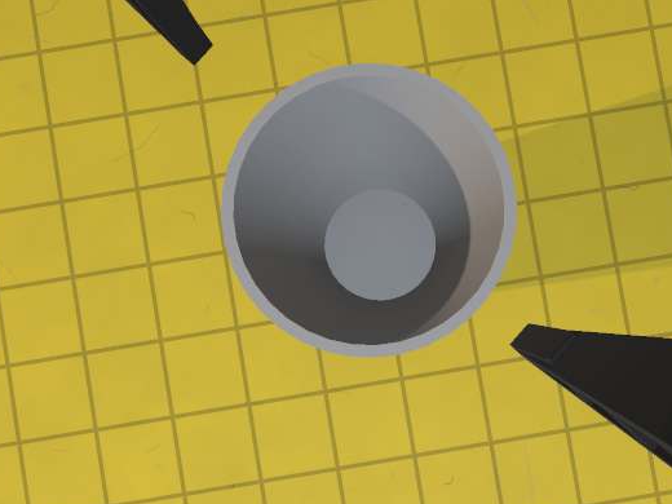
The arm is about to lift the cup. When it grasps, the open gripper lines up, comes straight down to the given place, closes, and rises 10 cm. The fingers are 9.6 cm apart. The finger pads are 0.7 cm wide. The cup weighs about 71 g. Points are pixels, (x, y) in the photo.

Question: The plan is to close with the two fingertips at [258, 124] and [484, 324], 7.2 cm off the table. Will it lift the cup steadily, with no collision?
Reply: Yes.
